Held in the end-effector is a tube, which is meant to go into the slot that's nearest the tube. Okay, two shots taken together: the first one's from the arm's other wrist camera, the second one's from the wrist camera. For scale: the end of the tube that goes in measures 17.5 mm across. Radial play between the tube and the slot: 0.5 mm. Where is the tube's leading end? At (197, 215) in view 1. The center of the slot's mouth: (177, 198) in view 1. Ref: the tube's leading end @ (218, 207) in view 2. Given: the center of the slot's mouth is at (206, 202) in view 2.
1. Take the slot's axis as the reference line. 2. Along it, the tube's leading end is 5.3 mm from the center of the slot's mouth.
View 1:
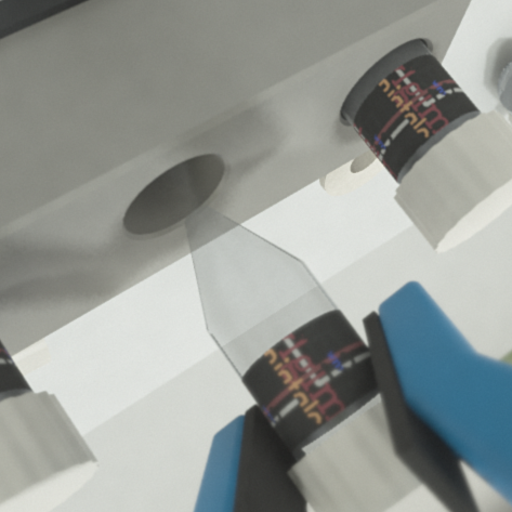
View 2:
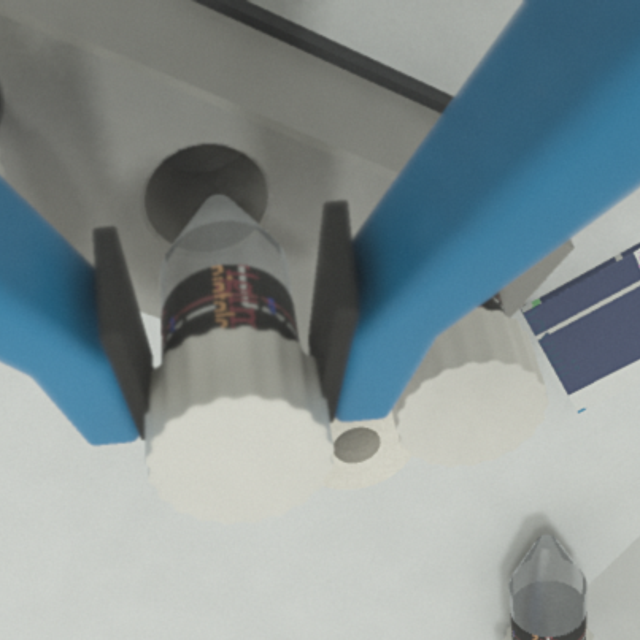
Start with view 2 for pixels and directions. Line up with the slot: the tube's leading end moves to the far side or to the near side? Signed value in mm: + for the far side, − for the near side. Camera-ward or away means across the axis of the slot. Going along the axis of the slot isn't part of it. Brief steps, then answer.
View 2: tip at (218, 207), slot at (206, 202)
View 1: tip at (197, 215), slot at (177, 198)
Let g be the gap along the axis, d the offset away from view 2's camera, and s the offset to the right in view 2
s ≈ 1.7 mm
In view 2 it looks 0.8 mm out along the axis: 0.57 g + 0.82 d - 0.01 s = 0.8
In view 1 it looks 3.6 mm out along the axis: 0.91 g + 0.4 d - 0.11 s = 3.6
Solving: g = 5.4 mm, d = -2.7 mm
Final answer: 2.7
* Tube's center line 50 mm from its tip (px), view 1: (397, 492)
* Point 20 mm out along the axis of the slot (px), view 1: (250, 300)
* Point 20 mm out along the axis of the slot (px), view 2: (212, 288)
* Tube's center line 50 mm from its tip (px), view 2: (239, 461)
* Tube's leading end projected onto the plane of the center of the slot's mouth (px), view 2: (216, 186)
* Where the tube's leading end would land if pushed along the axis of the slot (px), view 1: (177, 188)
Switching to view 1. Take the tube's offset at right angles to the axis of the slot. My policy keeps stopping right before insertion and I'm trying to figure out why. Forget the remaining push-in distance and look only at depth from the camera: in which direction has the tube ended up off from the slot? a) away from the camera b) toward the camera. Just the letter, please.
b
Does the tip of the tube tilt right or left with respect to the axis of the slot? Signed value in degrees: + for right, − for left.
0
